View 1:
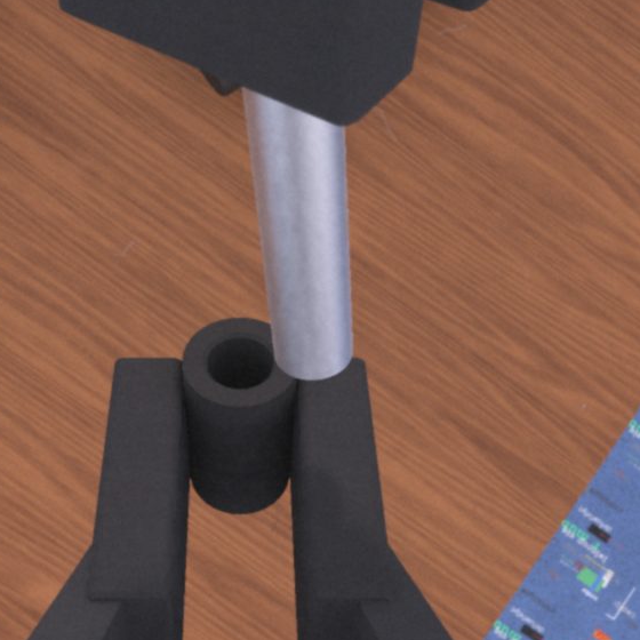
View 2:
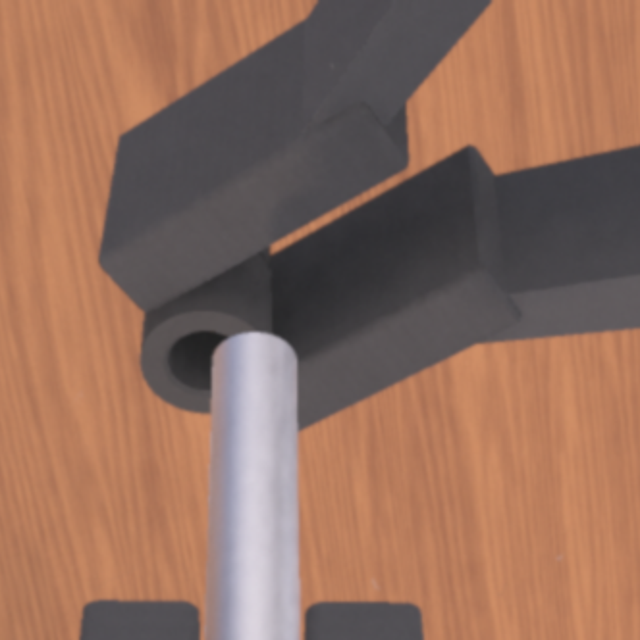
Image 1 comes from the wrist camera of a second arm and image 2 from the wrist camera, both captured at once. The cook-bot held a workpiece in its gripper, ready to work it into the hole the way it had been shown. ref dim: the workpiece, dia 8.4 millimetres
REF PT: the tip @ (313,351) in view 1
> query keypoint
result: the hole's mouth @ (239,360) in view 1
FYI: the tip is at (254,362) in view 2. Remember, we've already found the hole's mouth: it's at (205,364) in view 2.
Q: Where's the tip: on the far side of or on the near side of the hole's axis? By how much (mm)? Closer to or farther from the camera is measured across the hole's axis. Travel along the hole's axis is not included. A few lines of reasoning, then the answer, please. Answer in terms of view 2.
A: View 2: tip at (254,362), hole at (205,364)
View 1: tip at (313,351), hole at (239,360)
Let g be the gap along the axis, d the offset away from view 2's camera, and s the offset to the right in view 2
s ≈ 5.2 mm
In view 2 it looks -0.4 mm out along the axis: 0.63 g + 0.78 d - 0.02 s = -0.4
In view 1 it looks 7.9 mm across the axis (right is positive): -0.79 d - 0.61 s = 7.9
Solving: g = 16.9 mm, d = -14.0 mm
Answer: Near side, 14.0 mm
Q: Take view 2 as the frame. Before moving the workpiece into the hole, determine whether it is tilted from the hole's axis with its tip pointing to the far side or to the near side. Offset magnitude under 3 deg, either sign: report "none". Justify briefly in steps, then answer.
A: Tip at (254,362)
30 mm back along its center line: (252,609)
If it were straight, that would be at (253,580)
The difference has a component of 31.2 px to the far side
At about 7.64 px/mm, that's 31.2 / 7.64 = 4.1 mm
Its rear end leans asin(4.1 / 30) = 8° that way, so its tip points to the near side
Answer: Near side
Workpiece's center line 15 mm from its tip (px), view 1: (304,241)
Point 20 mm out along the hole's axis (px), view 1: (239,246)
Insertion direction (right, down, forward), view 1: [0.00, 0.66, 0.75]
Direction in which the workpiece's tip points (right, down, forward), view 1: [0.11, 0.72, 0.69]
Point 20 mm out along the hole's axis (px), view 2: (200,484)
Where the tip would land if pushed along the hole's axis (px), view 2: (255,264)
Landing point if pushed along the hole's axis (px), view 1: (305,440)
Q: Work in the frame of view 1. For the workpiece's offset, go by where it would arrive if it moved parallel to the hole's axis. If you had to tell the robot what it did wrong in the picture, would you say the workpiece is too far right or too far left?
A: I'd say it's too far right.
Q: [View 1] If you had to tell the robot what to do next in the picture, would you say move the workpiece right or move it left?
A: I'd say move it left.
